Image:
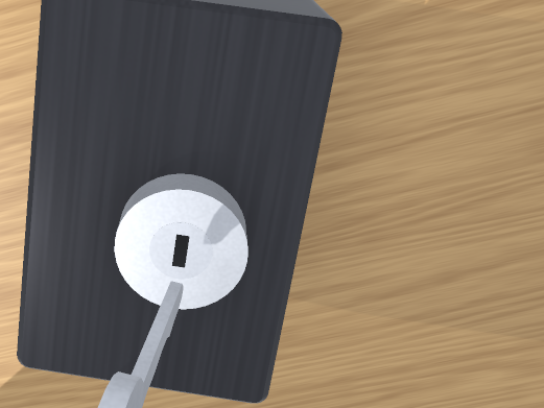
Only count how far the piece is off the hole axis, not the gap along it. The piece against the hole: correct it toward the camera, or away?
toward the camera
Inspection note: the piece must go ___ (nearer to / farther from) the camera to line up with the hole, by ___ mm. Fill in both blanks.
Nearer to, 3.1 mm
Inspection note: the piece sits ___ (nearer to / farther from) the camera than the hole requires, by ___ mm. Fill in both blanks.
Farther from, 3.1 mm
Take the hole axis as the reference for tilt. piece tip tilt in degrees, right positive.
8
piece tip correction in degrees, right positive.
-8
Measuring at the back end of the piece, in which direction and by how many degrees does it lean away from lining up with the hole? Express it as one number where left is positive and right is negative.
+8°
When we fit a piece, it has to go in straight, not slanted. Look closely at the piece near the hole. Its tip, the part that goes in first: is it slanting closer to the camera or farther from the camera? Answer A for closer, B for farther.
B
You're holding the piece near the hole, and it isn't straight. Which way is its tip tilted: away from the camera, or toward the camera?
away
